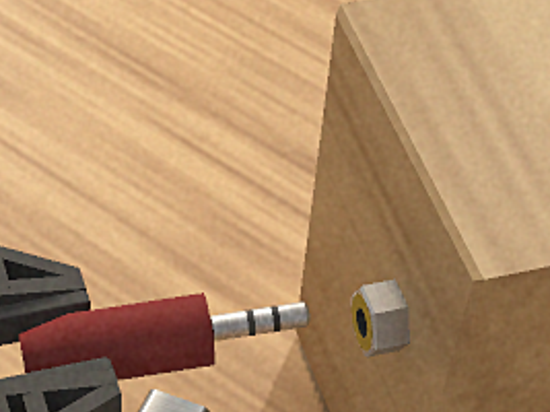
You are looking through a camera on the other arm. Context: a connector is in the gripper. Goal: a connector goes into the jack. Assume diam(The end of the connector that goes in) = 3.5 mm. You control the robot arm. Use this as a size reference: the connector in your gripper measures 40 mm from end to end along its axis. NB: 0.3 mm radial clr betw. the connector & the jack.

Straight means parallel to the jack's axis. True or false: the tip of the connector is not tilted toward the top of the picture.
True

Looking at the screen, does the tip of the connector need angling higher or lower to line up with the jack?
Higher

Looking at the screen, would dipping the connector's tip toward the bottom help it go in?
No

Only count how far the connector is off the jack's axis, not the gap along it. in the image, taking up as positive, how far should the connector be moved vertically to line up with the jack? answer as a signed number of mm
-3 mm

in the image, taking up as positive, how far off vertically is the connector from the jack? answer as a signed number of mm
+3 mm

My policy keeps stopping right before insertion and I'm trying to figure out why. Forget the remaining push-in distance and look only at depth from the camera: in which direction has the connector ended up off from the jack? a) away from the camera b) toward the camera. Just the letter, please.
a

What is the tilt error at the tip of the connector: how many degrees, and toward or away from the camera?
7° toward the camera

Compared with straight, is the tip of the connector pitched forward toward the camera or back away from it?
The tip is pitched forward toward the camera.

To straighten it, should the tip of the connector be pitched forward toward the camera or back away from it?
The tip should be pitched back away from the camera.
